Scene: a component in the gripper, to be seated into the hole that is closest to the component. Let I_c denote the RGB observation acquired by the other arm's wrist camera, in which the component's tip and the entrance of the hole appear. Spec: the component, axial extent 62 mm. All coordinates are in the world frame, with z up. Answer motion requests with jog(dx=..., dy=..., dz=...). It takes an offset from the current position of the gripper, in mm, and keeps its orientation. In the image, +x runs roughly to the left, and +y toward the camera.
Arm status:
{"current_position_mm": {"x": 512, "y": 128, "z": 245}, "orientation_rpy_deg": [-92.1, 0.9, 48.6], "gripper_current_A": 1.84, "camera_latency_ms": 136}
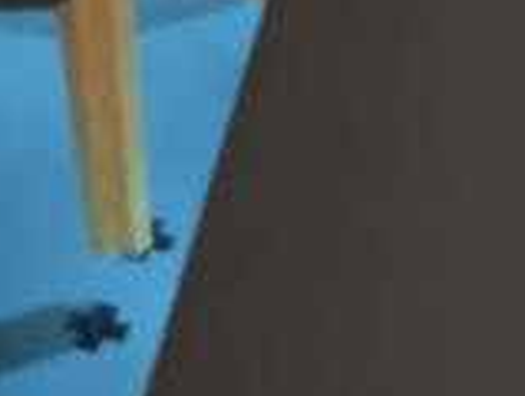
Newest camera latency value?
136 ms
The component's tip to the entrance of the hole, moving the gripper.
jog(dx=4, dy=3, dz=-12)
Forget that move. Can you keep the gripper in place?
jog(dx=0, dy=0, dz=0)
